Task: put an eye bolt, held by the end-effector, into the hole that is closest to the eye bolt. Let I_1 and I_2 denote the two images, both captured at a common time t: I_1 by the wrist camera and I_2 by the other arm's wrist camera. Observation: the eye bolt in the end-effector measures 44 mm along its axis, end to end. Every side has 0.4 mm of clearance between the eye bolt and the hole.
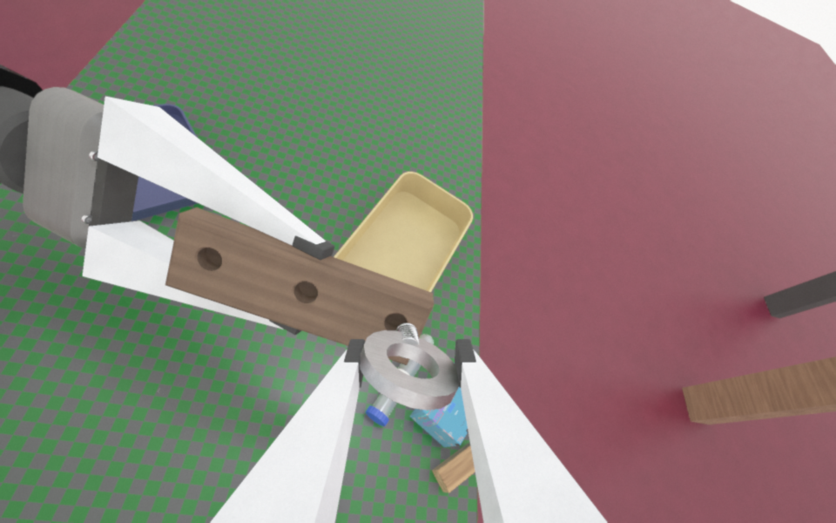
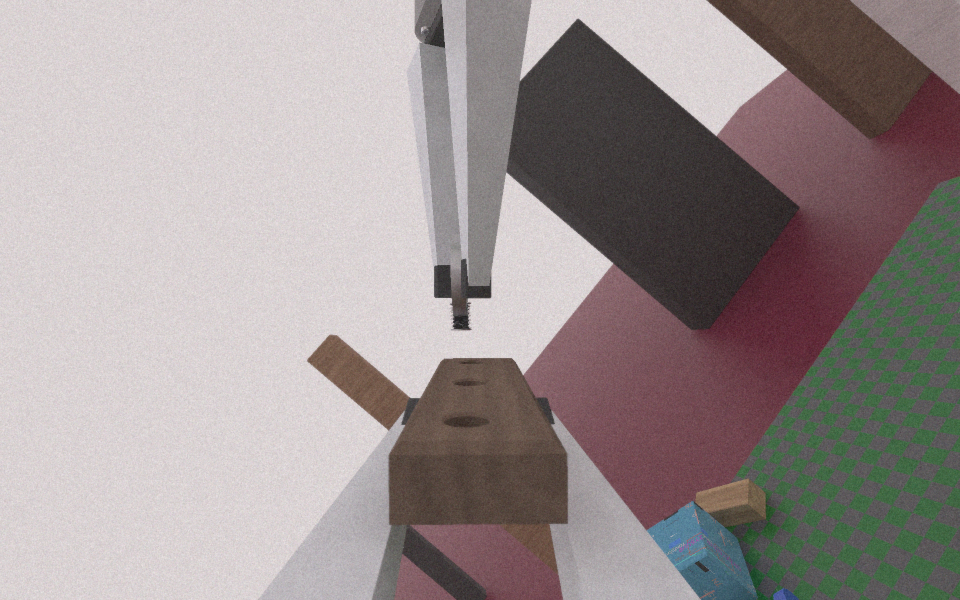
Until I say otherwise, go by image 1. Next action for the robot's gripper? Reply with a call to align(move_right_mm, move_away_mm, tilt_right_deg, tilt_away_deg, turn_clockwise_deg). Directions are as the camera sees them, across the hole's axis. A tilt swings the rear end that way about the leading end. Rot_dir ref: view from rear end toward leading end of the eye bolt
align(-4.9, 3.4, -4, 0, 0)
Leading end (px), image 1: (406, 332)
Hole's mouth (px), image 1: (395, 324)
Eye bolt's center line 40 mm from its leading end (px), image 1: (413, 392)
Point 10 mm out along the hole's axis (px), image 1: (394, 335)
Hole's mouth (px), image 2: (471, 361)
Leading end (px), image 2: (461, 330)
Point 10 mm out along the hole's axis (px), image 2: (471, 339)
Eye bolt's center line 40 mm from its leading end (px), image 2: (459, 241)
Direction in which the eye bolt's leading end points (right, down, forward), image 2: [0.03, 1.00, -0.05]
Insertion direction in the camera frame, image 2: [0.00, 1.00, 0.01]
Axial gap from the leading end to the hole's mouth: 13.5 mm
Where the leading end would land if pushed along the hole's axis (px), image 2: (461, 360)
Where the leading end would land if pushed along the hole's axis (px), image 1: (406, 318)

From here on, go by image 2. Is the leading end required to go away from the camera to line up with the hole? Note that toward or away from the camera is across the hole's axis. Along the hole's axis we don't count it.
No

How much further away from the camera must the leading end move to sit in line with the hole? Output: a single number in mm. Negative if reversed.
-3.8
